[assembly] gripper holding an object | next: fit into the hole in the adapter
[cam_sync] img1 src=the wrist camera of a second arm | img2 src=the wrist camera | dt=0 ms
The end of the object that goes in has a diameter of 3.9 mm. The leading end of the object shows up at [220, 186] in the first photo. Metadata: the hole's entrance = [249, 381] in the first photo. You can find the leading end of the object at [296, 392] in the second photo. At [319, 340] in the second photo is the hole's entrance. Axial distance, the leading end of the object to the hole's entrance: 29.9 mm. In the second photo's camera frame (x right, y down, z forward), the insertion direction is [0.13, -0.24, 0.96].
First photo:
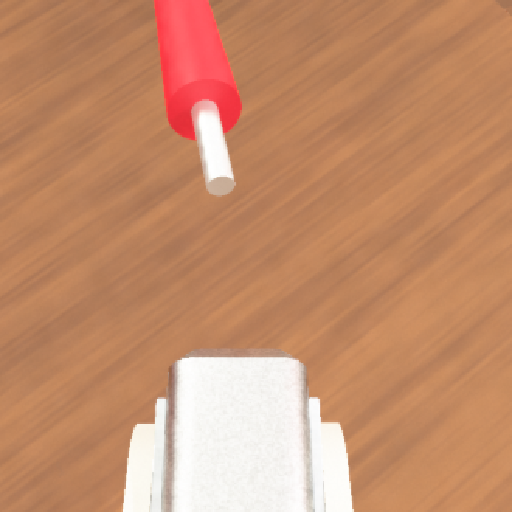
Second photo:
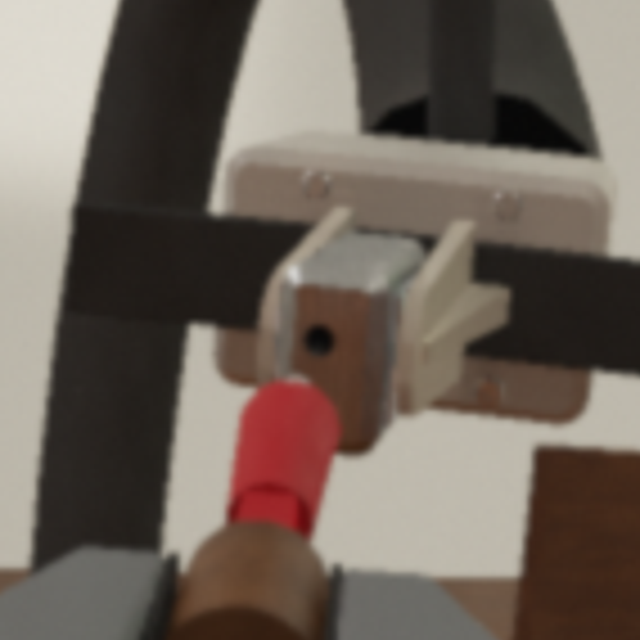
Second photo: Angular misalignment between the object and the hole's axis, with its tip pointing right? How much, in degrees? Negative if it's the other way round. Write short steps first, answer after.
Tip at [296, 392]
50 mm back along its center line: [265, 544]
If it were straight, that would be at [171, 516]
The difference has a component of 90.4 px right
At about 10.9 px/mm, that's 90.4 / 10.9 = 8.3 mm
Its back end leans asin(8.3 / 50) = 10° that way, so its tip points left
Final answer: -10
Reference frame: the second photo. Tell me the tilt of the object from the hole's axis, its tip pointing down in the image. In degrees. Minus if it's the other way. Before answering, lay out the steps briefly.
Tip at [296, 392]
50 mm back along its center line: [265, 544]
If it were straight, that would be at [171, 516]
The difference has a component of 26.9 px down in the image
At about 10.8 px/mm, that's 26.9 / 10.8 = 2.5 mm
Its back end leans asin(2.5 / 50) = 3° that way, so its tip points up in the image
Final answer: -3
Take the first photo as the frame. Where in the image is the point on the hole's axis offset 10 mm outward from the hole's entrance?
[248, 309]
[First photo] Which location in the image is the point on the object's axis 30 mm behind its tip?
[190, 45]
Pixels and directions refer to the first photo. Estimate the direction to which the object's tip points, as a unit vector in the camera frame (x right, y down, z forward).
[0.18, 0.85, -0.49]
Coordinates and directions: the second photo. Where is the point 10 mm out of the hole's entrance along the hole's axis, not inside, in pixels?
[303, 355]
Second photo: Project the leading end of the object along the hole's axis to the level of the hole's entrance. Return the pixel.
[345, 344]
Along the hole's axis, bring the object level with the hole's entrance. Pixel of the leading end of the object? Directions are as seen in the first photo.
[218, 381]
